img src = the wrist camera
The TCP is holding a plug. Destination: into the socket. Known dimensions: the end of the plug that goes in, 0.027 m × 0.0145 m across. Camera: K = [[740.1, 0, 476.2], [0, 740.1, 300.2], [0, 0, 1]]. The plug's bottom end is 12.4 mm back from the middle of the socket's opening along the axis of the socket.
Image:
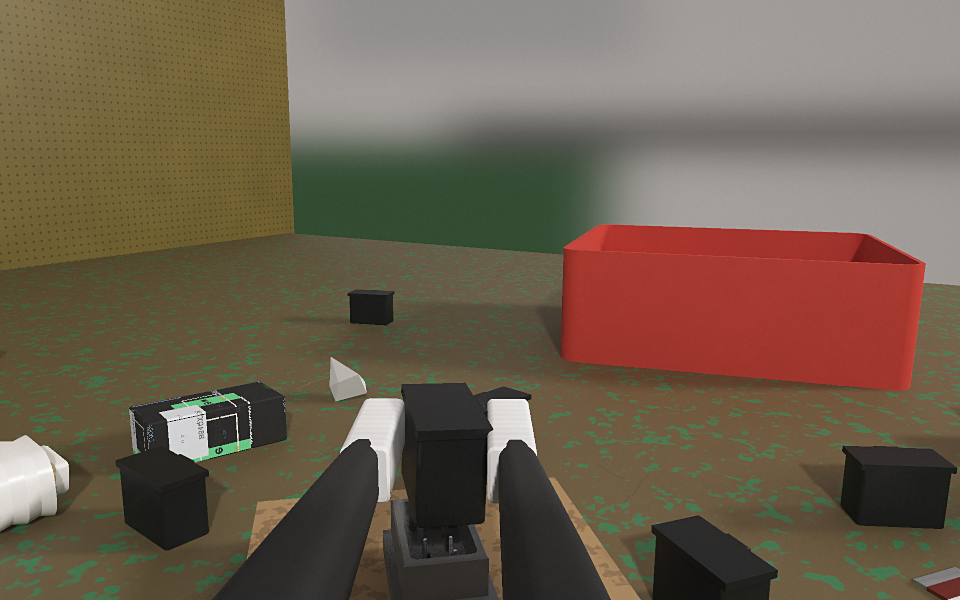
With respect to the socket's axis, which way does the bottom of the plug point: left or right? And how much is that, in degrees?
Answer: 2 degrees left
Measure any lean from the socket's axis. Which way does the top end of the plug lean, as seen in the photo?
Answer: Right
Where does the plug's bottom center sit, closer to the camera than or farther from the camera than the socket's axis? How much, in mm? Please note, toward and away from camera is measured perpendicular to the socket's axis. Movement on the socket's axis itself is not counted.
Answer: 10 mm closer
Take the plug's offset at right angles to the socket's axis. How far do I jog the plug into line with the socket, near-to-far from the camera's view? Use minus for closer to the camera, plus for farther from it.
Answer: +10 mm
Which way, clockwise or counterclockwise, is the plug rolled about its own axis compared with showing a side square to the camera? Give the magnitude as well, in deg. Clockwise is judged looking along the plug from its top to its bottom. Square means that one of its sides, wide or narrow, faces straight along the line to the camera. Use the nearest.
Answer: 10 degrees counterclockwise
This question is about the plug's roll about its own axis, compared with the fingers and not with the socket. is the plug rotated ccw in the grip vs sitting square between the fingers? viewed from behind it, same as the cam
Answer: yes
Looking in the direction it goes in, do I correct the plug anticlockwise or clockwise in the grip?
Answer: clockwise
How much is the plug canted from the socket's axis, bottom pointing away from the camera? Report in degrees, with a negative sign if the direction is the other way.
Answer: 1
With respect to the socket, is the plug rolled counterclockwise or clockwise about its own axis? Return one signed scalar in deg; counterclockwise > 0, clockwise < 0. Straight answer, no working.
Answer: 0
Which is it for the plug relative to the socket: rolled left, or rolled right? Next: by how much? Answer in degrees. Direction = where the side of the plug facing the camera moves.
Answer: 0 degrees
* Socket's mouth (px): (436, 525)
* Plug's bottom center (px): (440, 495)
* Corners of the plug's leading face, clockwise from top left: (400, 470), (461, 467), (486, 524), (415, 529)
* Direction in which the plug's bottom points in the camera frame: [-0.04, 0.98, 0.20]
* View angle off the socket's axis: 62 degrees
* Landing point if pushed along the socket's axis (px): (440, 547)
